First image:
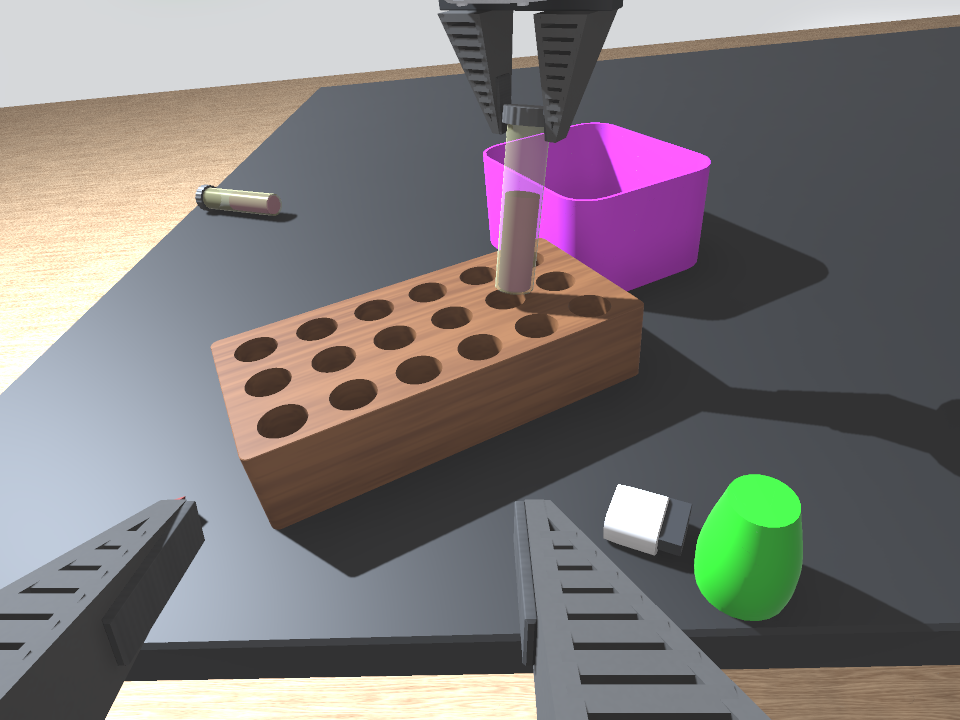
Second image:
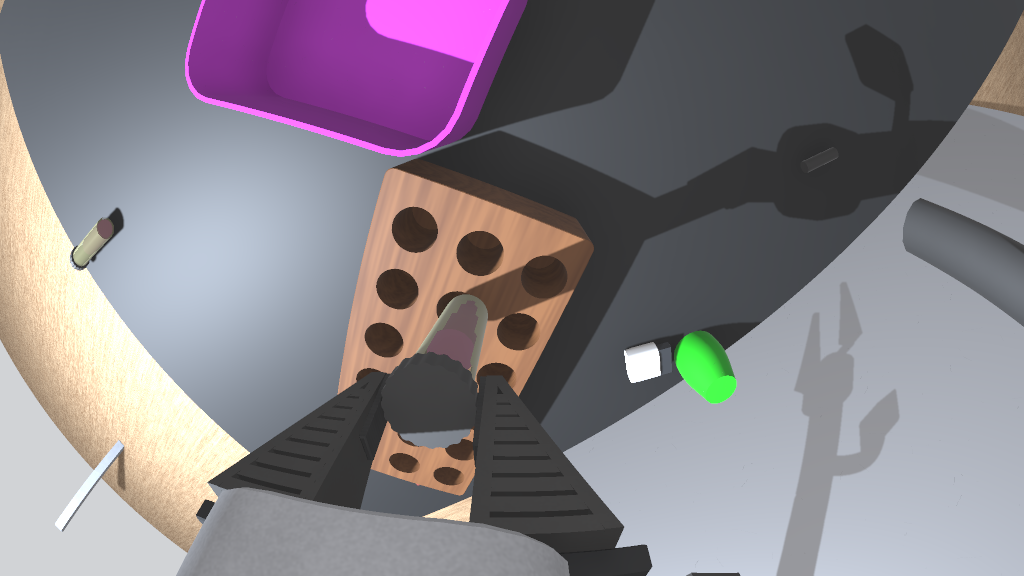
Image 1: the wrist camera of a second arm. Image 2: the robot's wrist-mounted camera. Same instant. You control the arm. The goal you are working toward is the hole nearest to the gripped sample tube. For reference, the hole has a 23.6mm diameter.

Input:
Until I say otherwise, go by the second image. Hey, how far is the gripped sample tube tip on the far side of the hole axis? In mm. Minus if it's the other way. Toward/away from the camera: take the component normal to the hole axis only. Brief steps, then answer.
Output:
The second image: leading end at [466, 314], hole at [458, 311]
The first image: leading end at [514, 288], hole at [505, 298]
Let g be the gap along the axis, d the offset away from the second image's camera, and s the offset to the right in the second image
s ≈ 4.7 mm
In the second image it looks 0.5 mm out along the axis: 0.49 g + 0.87 d - 0.02 s = 0.5
In the first image it looks 5.2 mm out along the axis: 0.86 g - 0.28 d - 0.43 s = 5.2
Solving: g = 7.3 mm, d = -3.4 mm
So: -3.4
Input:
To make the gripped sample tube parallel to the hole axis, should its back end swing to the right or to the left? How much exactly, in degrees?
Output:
Right, 3°
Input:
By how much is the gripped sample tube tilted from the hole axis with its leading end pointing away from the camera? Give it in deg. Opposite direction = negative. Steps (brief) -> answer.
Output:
Leading end at [466, 314]
50 mm back along its center line: [452, 349]
If it were straight, that would be at [453, 375]
The difference has a component of 22.3 px nearer to the camera
At about 2.05 px/mm, that's 22.3 / 2.05 = 10.9 mm
Its back end leans asin(10.9 / 50) = 13° that way, so its leading end points further from the camera
So: 13
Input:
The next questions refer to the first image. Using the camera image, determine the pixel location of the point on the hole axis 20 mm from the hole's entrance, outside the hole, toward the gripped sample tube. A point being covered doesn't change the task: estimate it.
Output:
[503, 267]
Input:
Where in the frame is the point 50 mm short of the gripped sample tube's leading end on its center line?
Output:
[522, 200]
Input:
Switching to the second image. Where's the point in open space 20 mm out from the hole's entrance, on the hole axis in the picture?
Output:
[453, 330]
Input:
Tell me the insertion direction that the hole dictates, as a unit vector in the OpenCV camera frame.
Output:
[0.00, -0.41, 0.91]
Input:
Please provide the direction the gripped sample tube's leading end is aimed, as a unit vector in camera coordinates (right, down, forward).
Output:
[0.00, -0.20, 0.98]
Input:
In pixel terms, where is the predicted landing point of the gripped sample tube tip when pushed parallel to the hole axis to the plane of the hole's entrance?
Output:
[468, 308]
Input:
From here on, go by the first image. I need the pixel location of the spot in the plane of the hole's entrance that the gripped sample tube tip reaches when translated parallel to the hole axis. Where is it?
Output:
[514, 299]
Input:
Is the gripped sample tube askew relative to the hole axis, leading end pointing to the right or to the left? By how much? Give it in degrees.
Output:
Left, 9°
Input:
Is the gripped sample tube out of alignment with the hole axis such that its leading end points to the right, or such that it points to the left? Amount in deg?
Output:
Left, 9°
